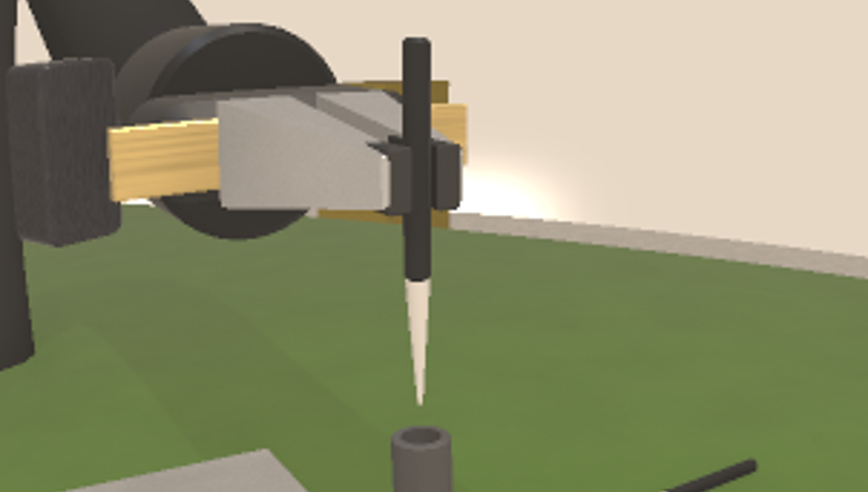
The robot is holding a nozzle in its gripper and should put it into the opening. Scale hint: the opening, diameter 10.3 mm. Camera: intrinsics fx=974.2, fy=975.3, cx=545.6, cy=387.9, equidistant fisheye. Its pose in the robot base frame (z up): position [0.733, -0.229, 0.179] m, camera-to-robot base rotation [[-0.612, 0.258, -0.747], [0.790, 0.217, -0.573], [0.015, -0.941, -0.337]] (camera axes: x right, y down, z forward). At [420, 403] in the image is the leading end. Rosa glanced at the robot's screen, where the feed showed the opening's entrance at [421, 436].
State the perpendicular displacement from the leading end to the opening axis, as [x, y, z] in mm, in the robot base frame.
[-1.4, -1.5, 0.0]
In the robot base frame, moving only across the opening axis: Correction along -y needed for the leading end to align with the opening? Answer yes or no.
Yes
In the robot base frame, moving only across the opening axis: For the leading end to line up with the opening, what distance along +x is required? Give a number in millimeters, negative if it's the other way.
-1
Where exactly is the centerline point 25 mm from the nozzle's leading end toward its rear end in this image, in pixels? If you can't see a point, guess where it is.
[418, 303]
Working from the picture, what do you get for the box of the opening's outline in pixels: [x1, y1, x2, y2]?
[400, 428, 441, 444]
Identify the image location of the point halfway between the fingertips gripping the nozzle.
[425, 179]
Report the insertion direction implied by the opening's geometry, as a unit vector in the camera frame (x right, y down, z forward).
[-0.01, 0.94, 0.34]
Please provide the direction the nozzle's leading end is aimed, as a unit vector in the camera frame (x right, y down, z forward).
[-0.02, 0.94, 0.33]
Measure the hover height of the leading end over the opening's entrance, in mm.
9 mm
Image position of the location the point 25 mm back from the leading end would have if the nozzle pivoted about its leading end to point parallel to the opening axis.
[417, 303]
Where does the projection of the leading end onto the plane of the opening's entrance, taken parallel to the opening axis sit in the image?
[421, 439]
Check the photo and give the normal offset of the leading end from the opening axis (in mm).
2 mm
